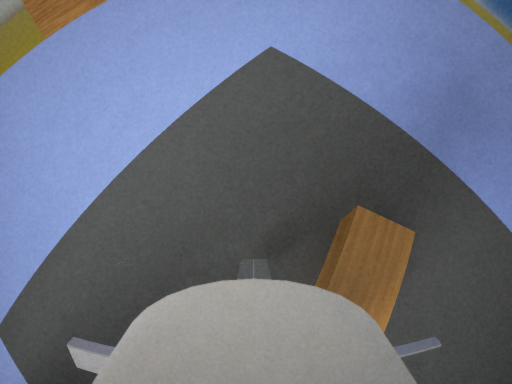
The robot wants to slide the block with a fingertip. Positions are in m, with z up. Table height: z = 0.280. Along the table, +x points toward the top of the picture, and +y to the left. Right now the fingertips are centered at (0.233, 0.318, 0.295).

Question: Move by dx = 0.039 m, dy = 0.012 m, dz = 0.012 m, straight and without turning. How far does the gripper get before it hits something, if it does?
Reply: All the way

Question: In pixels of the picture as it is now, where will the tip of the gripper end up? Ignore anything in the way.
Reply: (234, 200)

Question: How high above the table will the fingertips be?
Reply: 0.026 m
